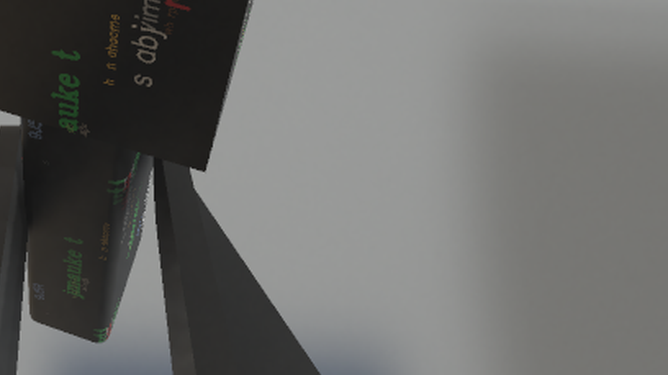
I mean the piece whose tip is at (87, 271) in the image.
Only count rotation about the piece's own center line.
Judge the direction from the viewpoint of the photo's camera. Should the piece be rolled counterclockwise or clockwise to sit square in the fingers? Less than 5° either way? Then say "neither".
Counterclockwise
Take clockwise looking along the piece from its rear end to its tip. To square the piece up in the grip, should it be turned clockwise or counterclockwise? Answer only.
Counterclockwise
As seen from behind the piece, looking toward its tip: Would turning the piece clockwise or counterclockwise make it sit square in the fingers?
Counterclockwise
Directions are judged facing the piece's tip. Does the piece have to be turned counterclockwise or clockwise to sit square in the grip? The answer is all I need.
Clockwise
